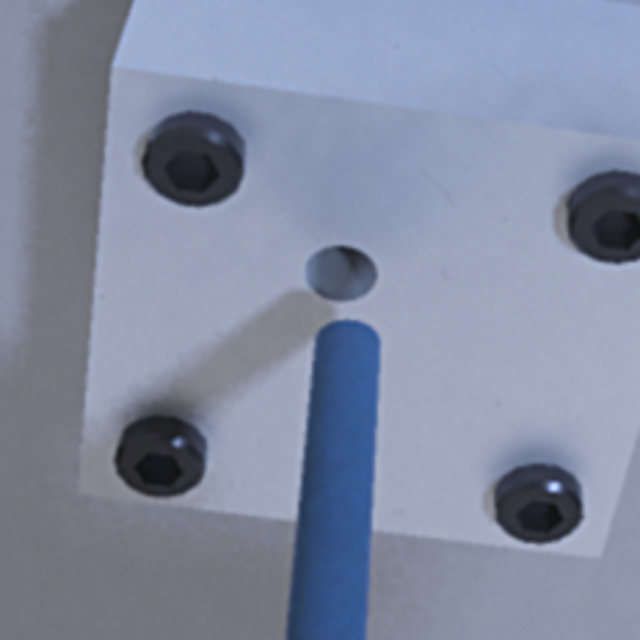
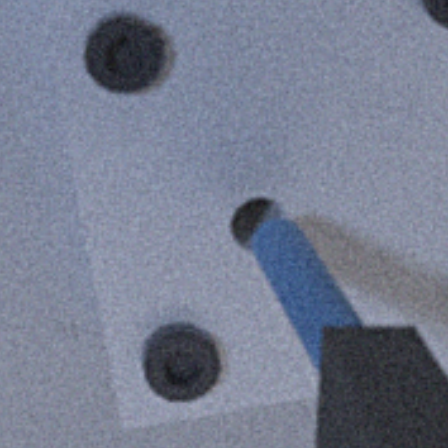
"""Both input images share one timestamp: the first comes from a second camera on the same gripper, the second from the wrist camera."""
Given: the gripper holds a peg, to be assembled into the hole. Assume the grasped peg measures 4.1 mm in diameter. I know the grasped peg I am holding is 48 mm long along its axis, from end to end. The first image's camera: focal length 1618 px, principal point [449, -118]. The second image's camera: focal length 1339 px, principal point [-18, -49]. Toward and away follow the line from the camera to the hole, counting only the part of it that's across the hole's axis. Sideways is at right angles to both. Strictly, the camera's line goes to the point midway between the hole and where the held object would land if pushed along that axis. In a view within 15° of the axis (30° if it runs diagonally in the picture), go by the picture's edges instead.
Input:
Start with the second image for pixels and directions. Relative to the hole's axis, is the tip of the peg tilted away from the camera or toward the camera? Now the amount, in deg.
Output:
0 degrees
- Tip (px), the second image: [278, 244]
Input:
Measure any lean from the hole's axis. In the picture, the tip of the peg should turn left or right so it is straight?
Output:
right
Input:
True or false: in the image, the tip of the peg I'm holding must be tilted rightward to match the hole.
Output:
True
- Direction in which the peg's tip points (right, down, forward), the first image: [0.00, -0.50, 0.87]
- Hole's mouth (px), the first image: [340, 274]
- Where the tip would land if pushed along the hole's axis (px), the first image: [353, 280]
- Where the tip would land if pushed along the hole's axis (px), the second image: [263, 214]
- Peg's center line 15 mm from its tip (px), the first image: [332, 556]
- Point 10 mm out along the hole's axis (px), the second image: [288, 282]
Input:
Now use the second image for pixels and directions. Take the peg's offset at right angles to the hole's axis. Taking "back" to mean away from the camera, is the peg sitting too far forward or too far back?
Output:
too far forward
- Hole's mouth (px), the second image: [259, 225]
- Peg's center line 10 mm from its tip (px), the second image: [315, 304]
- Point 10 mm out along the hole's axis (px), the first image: [328, 391]
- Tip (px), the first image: [347, 343]
